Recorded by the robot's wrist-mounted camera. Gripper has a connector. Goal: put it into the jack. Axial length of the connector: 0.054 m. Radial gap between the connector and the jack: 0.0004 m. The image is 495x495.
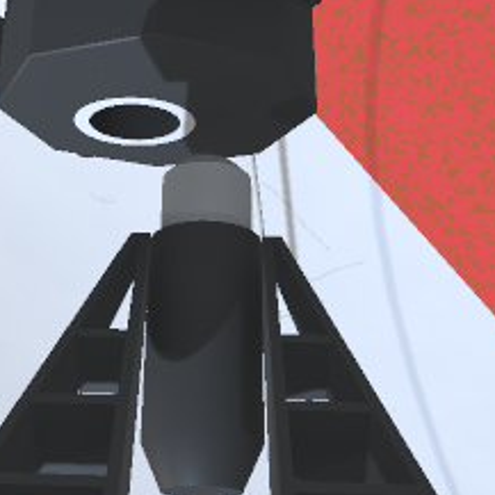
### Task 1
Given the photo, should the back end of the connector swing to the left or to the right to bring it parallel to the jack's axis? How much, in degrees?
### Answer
1.0 deg right
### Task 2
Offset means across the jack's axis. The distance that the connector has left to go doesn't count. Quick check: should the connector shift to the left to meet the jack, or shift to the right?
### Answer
It should shift to the left.
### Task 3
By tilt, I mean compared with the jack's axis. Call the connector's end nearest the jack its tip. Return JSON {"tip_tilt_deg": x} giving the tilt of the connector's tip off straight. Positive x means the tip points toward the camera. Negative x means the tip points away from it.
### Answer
{"tip_tilt_deg": -5.2}
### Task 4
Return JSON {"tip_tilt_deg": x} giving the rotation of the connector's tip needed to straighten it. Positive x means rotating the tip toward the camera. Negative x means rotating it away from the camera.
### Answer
{"tip_tilt_deg": 5.2}
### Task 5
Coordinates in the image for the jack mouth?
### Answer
[134, 122]
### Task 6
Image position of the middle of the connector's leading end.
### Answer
[207, 169]
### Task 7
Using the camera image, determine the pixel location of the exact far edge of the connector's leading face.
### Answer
[205, 182]
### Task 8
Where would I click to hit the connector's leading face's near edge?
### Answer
[208, 155]
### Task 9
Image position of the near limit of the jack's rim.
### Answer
[133, 103]
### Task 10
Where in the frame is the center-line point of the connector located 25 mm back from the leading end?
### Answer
[204, 304]
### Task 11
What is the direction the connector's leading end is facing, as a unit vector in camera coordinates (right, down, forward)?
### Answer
[0.02, -0.85, 0.53]
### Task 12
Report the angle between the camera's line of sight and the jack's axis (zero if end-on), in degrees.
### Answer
66.9
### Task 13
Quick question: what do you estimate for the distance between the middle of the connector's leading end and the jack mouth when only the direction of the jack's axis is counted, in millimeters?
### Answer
8.4
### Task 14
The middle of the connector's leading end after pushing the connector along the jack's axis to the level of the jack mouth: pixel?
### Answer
[207, 126]
